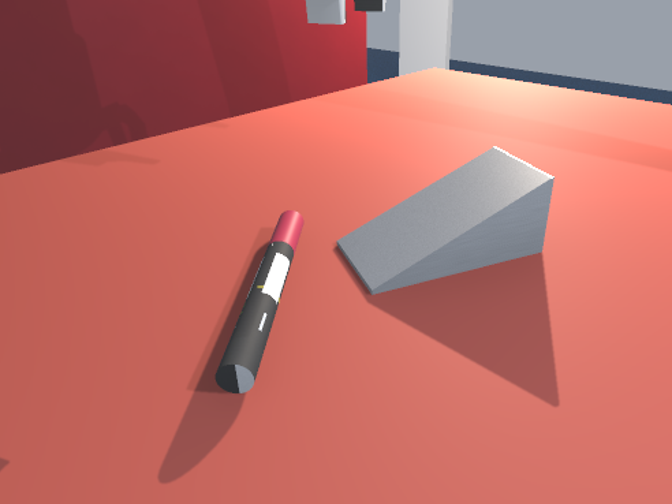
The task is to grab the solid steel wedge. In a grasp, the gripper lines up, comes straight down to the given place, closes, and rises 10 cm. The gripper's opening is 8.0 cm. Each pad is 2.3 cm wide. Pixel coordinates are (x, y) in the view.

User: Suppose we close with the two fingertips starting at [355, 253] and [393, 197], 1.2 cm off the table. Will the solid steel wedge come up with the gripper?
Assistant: No.
